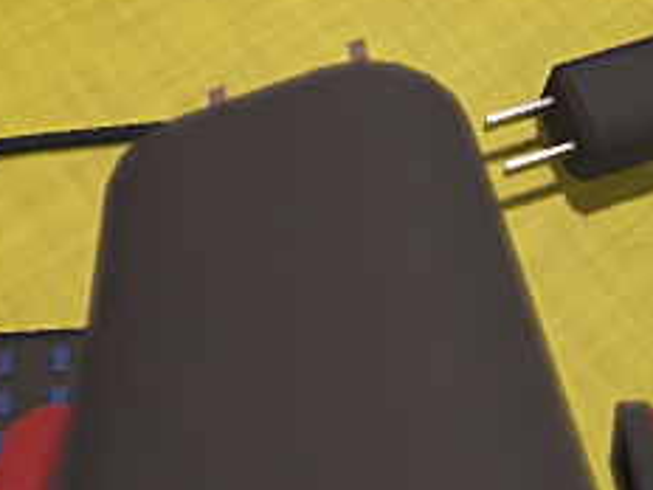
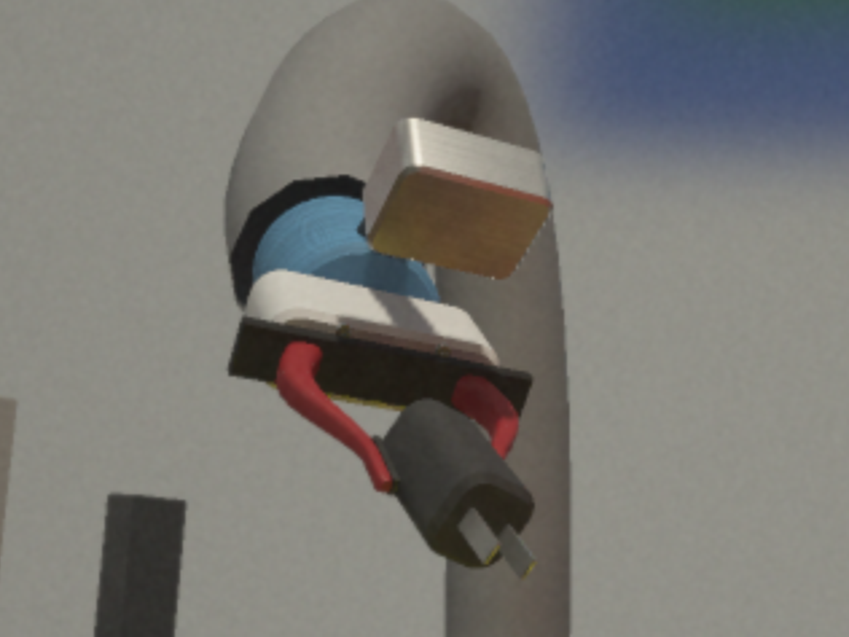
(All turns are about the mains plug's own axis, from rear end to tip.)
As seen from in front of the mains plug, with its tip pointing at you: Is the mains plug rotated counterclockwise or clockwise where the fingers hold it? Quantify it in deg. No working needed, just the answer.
18° clockwise
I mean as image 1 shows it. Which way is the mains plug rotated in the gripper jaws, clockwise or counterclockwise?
counterclockwise
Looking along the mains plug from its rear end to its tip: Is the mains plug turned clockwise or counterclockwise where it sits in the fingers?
counterclockwise
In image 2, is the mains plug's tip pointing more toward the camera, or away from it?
toward
